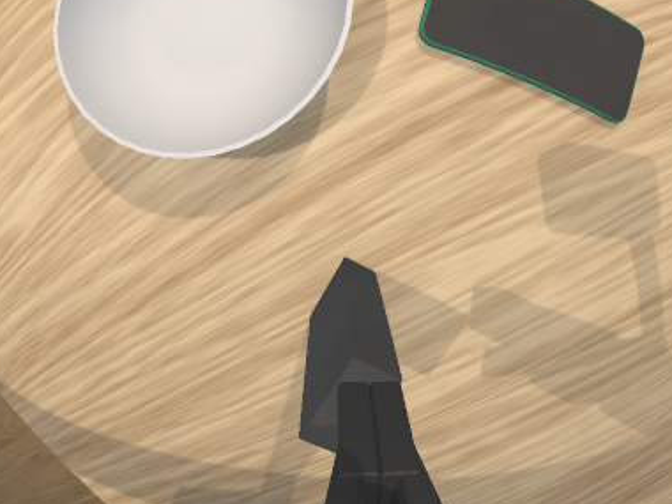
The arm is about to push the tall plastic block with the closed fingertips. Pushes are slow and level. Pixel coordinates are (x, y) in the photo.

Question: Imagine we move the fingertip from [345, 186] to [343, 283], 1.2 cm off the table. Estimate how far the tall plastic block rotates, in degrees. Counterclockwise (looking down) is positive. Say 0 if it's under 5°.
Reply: 0

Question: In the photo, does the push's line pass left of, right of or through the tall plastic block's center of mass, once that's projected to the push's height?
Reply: Through it

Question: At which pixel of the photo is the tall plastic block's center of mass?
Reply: [344, 339]

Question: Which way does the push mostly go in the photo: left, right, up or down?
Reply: down
